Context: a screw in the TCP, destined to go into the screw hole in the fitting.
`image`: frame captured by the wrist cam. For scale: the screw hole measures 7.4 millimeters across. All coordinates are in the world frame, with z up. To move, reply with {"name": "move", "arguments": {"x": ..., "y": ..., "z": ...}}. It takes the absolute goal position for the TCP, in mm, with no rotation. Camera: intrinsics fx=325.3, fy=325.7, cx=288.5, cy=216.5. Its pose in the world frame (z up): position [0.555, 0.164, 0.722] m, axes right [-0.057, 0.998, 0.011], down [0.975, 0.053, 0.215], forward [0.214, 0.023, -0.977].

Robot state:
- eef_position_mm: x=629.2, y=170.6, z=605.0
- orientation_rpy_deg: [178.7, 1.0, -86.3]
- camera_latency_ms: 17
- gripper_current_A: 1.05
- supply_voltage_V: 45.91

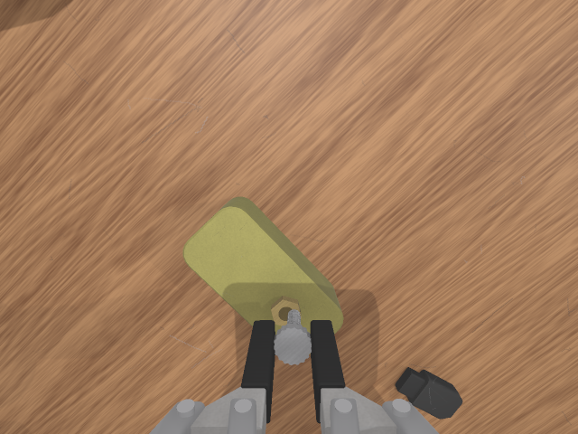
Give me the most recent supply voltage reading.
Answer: 45.91 V
